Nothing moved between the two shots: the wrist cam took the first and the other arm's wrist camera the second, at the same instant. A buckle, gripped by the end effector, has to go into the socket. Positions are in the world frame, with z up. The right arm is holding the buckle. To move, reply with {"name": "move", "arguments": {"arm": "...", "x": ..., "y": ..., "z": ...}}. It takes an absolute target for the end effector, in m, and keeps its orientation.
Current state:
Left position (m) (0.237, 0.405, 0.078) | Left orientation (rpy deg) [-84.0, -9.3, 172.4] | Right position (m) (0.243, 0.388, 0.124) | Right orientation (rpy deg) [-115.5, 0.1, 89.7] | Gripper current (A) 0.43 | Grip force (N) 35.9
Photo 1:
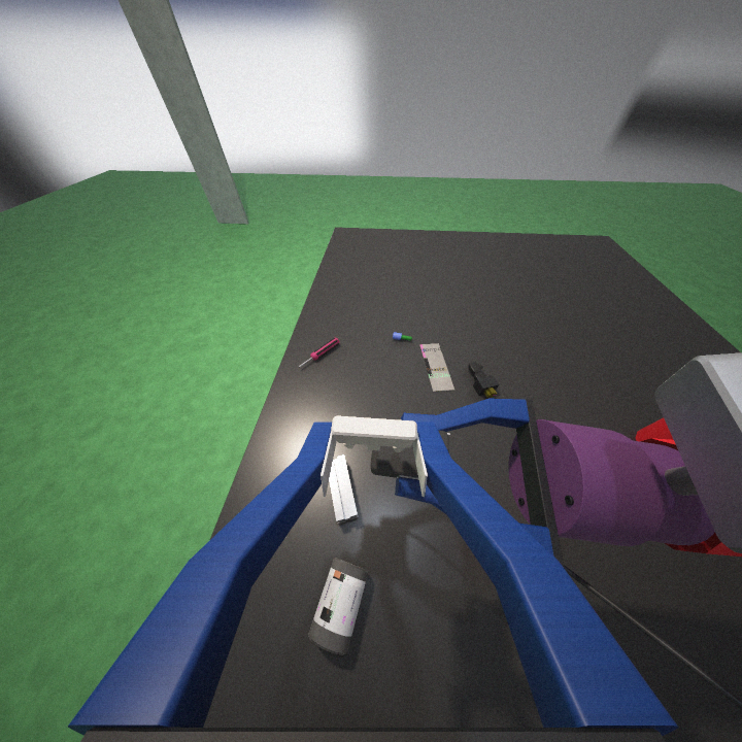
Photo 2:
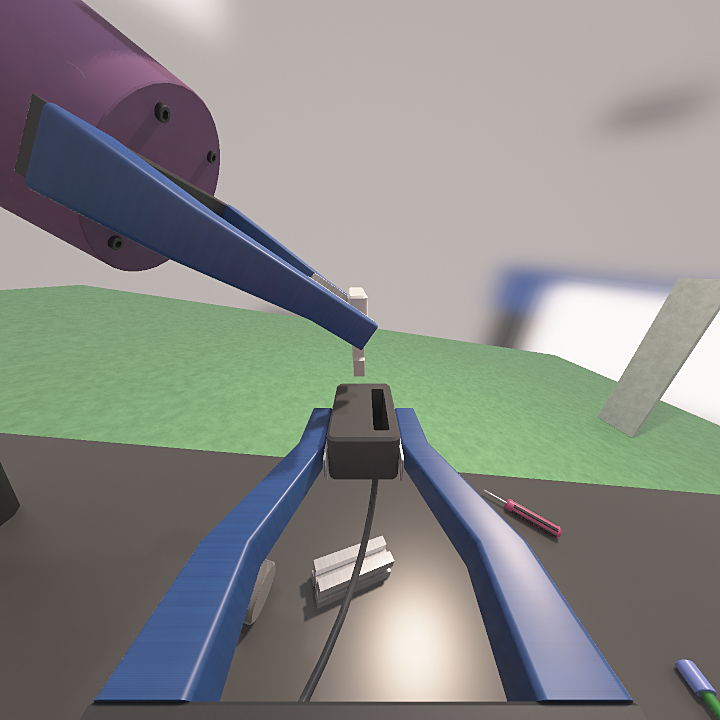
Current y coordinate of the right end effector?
0.388 m
